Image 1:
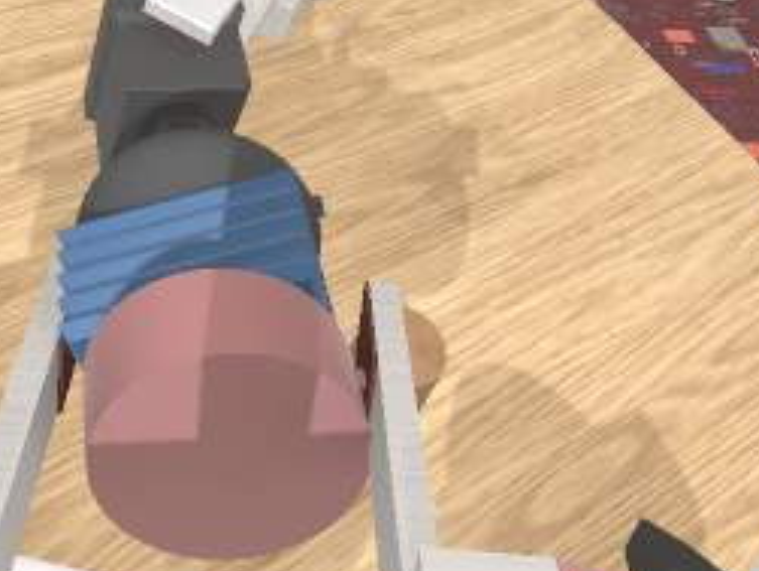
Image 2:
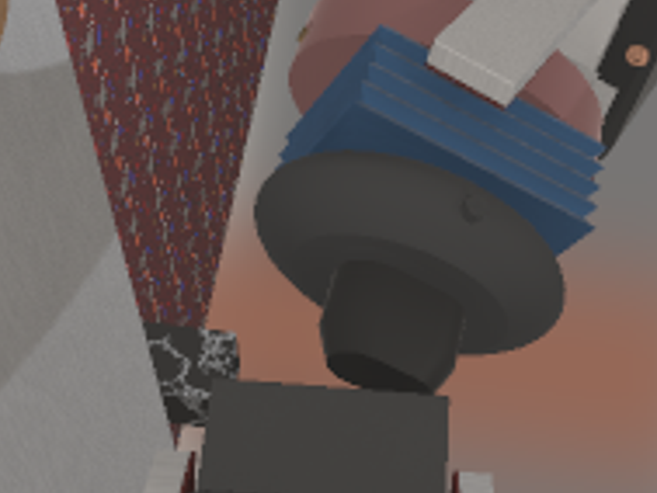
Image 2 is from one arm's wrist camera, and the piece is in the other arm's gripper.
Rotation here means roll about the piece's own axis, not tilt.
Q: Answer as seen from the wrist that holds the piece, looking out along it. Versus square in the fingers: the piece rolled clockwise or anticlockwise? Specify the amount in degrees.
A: 15 deg anticlockwise

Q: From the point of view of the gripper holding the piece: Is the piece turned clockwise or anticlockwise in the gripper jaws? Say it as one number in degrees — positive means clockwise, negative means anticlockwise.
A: -15

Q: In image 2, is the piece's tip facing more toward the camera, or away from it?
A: Toward

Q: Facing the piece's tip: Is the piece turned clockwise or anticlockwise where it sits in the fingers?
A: Clockwise

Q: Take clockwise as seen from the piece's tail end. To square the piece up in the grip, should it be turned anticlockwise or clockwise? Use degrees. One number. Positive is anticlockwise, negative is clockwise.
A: -15
